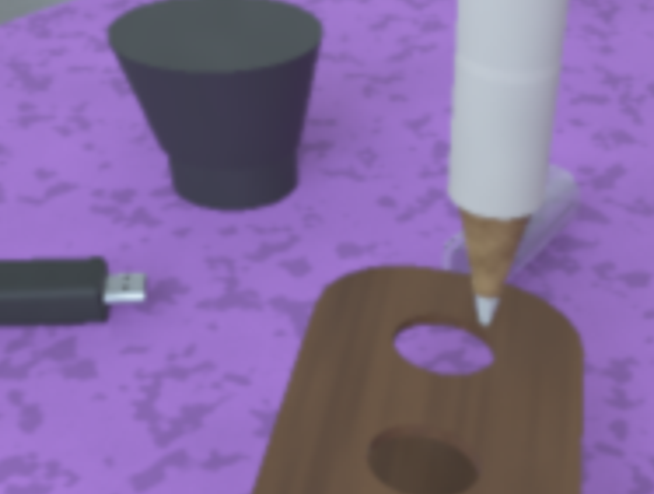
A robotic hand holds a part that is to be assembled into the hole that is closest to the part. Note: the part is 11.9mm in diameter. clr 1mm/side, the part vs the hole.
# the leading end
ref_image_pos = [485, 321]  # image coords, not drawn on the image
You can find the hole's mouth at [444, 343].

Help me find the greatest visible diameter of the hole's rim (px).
102
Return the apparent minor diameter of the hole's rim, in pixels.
57
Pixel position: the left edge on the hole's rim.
[394, 333]
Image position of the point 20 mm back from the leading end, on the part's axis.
[497, 180]
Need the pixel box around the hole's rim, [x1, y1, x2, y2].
[393, 314, 495, 373]
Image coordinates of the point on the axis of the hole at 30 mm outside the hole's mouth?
[480, 123]
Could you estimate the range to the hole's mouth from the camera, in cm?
15.8 cm
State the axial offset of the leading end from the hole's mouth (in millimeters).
3
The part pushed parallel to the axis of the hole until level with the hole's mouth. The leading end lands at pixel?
[481, 343]
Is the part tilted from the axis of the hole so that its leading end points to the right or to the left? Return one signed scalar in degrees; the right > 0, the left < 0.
5
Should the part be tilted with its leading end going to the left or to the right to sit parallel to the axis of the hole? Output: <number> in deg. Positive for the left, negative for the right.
5
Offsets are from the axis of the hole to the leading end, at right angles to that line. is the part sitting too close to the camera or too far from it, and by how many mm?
too far from the camera, 2 mm
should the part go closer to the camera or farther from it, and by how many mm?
closer to the camera, 2 mm
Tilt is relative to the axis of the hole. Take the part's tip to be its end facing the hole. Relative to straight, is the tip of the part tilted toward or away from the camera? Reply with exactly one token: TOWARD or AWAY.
AWAY
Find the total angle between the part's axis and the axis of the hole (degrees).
6
